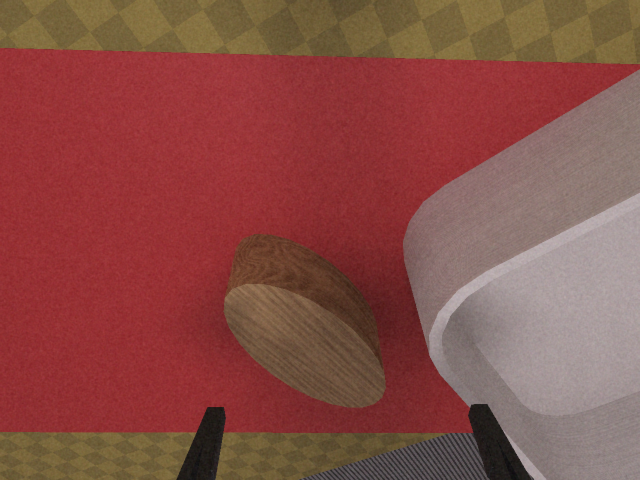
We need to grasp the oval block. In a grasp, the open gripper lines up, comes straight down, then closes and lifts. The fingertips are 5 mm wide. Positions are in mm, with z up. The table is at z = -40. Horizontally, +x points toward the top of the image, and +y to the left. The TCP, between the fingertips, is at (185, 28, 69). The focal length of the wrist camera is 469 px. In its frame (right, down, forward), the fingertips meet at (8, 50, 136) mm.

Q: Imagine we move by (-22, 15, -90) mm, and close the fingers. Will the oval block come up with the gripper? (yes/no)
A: no
